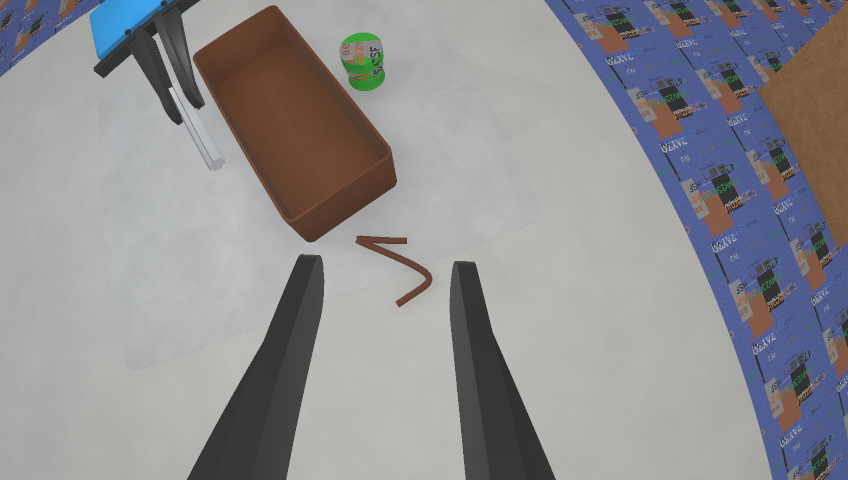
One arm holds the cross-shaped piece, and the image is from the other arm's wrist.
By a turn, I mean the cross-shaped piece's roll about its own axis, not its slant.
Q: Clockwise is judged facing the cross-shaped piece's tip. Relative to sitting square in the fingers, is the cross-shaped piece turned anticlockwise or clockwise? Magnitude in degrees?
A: 28 deg clockwise
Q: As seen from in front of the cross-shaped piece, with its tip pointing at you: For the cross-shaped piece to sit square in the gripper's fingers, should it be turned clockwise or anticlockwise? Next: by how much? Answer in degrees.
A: 28 deg anticlockwise
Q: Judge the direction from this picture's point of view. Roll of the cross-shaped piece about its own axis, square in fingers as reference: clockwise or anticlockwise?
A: clockwise
